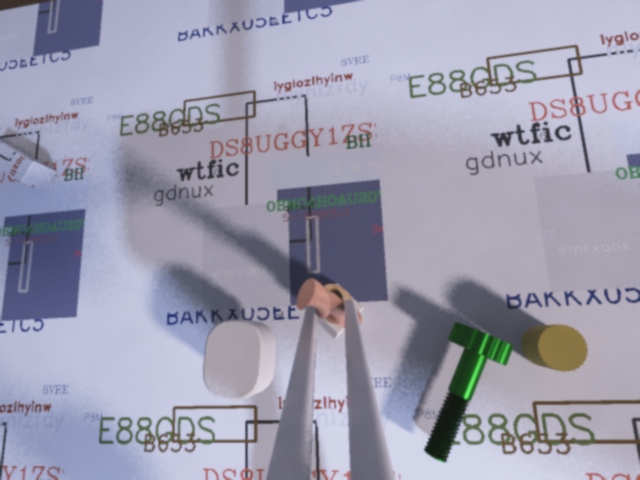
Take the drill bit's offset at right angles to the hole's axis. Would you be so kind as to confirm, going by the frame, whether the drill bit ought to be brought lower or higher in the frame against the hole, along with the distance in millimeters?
Higher, 10.8 mm
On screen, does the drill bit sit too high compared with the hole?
No
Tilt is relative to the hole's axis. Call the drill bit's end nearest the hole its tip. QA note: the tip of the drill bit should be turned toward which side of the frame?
Left
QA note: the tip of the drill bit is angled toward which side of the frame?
Right
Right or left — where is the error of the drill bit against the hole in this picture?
Right
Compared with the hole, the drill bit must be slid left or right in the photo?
Left
